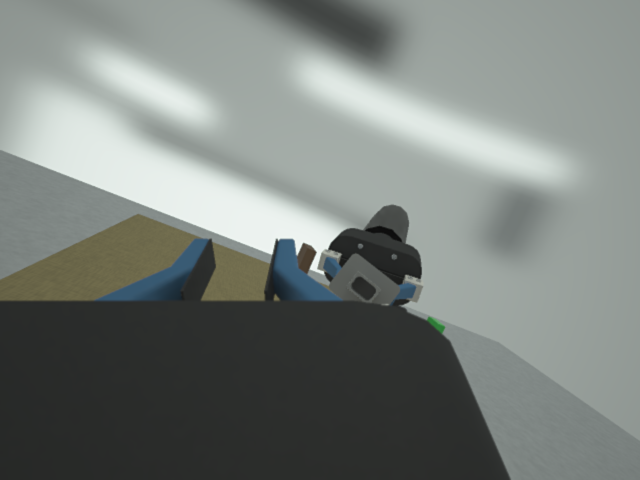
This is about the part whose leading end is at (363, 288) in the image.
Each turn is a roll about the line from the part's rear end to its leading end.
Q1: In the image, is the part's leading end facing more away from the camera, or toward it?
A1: toward
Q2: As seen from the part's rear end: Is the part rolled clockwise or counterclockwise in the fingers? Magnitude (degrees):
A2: counterclockwise, 20°
